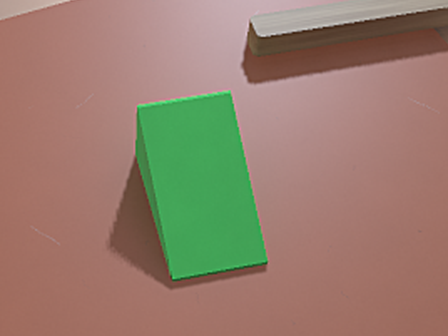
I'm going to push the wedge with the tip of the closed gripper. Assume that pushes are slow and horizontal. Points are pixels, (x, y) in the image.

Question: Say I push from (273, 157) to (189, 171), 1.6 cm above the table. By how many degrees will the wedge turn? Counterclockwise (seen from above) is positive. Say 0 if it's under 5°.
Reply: 0
